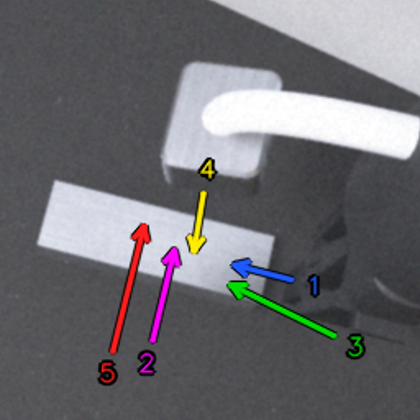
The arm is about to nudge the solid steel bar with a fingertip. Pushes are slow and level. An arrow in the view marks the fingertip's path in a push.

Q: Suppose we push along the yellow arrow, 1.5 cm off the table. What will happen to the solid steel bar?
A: It slides, and turns clockwise by about 20° (seen from above).
